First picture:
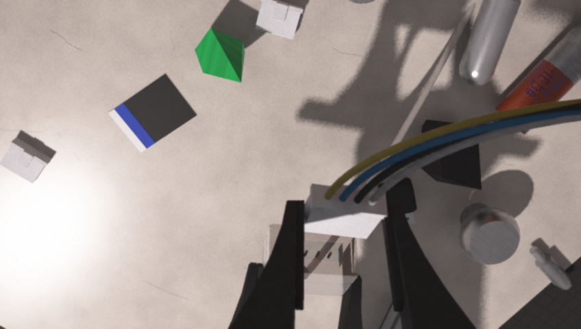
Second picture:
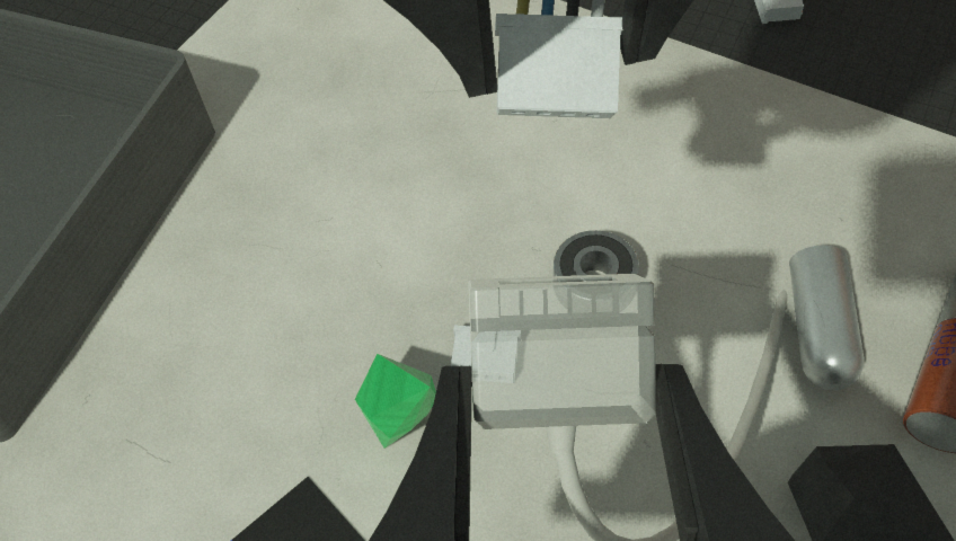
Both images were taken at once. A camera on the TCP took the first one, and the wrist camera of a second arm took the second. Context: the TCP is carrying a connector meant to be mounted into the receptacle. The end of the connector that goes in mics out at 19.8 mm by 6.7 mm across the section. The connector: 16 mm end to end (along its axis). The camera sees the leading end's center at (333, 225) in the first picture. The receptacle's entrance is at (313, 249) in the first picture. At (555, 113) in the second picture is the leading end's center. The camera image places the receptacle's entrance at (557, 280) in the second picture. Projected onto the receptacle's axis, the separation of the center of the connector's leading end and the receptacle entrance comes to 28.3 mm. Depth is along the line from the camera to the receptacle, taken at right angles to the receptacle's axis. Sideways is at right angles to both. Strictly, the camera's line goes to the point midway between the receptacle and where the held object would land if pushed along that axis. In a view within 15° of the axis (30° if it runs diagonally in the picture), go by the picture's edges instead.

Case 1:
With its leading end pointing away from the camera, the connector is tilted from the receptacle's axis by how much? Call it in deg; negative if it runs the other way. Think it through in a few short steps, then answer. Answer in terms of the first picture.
If it were straight, the connector would be seen about 27° from end-on
It's seen about 32° from end-on
Its back end leans 32 - 27 = 5° further from the camera, so its leading end points nearer to the camera
So: -5
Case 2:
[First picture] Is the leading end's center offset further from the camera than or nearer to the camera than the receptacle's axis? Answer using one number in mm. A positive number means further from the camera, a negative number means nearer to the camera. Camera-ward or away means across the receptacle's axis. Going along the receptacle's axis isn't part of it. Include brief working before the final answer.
The first picture: leading end at (333, 225), receptacle at (313, 249)
The second picture: leading end at (555, 113), receptacle at (557, 280)
Let g be the gap along the axis, d the offset away from the first picture's camera, and s the offset to the right in the first picture
s ≈ 1.7 mm
In the first picture it looks 9.1 mm out along the axis: 0.4 g + 0.92 d - 0.01 s = 9.1
In the second picture it looks 28.0 mm out along the axis: 1.0 g + 0.08 d - 0.03 s = 28.0
Solving: g = 28.2 mm, d = -2.4 mm
So: -2.4
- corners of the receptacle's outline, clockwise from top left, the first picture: (284, 237), (342, 241), (343, 261), (284, 257)
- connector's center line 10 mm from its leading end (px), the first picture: (343, 209)
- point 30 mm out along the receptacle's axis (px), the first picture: (333, 213)
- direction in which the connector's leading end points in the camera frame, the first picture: [-0.23, 0.54, 0.81]
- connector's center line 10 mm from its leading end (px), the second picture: (557, 54)
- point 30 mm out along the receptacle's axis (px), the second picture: (552, 105)
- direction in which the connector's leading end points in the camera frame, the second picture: [-0.03, 1.00, 0.00]
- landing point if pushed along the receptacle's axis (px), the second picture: (560, 281)
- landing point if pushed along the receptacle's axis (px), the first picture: (314, 258)
